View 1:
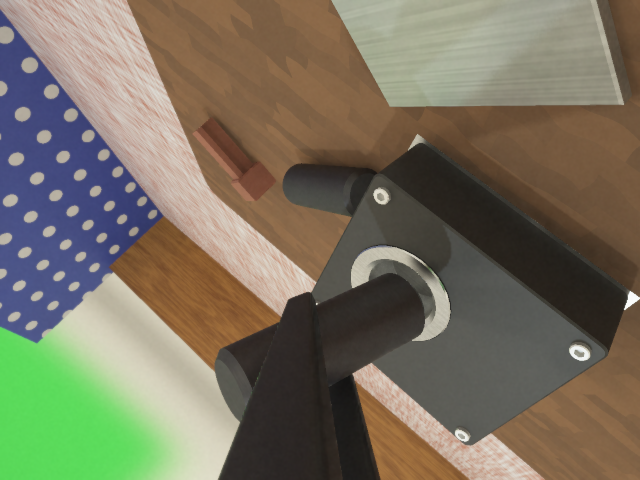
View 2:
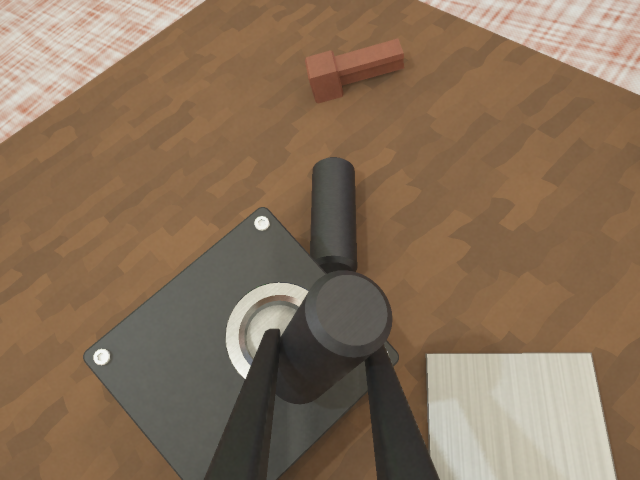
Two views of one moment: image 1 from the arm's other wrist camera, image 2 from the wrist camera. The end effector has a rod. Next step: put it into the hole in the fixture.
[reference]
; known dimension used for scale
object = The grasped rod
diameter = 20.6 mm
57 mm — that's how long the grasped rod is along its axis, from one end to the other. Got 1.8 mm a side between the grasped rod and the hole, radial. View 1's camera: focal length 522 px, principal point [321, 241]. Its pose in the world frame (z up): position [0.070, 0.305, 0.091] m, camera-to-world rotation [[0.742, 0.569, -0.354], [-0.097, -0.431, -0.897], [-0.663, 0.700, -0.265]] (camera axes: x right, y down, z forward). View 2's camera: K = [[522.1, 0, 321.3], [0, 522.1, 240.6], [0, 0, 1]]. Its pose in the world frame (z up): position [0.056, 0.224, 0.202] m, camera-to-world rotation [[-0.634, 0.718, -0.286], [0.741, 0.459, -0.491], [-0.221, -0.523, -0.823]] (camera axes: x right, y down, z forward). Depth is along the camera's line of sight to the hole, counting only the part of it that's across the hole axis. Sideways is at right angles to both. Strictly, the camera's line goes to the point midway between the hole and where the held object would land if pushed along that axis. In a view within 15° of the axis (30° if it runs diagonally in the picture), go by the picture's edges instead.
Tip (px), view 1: [404, 303]
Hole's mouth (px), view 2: [279, 335]
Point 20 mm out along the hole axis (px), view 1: [364, 331]
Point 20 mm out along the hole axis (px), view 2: [280, 333]
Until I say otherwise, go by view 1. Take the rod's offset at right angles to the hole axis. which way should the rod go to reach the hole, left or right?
left
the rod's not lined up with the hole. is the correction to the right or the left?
to the left
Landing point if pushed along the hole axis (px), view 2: [295, 370]
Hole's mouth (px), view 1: [396, 295]
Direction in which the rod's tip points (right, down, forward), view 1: [0.81, -0.31, 0.50]
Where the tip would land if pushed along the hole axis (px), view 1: [423, 281]
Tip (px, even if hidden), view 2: [297, 371]
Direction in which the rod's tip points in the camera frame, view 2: [-0.25, 0.46, 0.85]
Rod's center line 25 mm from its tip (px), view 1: [337, 337]
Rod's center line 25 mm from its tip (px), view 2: [316, 349]
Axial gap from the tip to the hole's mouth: 12.2 mm
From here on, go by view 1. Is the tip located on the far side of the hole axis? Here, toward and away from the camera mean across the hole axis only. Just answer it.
No
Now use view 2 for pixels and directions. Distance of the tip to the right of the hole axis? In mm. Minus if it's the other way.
5.5
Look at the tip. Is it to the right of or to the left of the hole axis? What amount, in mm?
5.5 mm right
